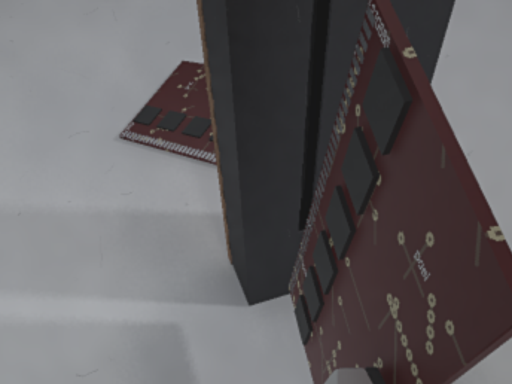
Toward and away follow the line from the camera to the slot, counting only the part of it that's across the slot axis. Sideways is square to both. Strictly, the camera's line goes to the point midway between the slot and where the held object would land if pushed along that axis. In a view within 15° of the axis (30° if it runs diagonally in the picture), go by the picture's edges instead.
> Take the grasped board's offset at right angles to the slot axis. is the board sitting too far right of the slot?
no

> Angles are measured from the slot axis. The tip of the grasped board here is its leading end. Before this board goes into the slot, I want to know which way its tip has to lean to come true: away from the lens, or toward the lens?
Away from the lens

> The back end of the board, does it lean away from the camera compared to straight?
Yes

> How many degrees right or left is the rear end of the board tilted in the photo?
9° left.

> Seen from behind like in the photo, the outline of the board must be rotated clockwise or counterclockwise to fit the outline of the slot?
counterclockwise

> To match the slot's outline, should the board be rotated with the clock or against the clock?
against

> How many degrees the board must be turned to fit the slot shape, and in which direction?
5° counterclockwise

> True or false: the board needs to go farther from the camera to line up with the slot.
False

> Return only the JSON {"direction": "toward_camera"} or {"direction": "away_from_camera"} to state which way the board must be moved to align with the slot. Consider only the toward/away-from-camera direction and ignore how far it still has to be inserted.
{"direction": "toward_camera"}

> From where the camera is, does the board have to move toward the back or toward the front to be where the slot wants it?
front
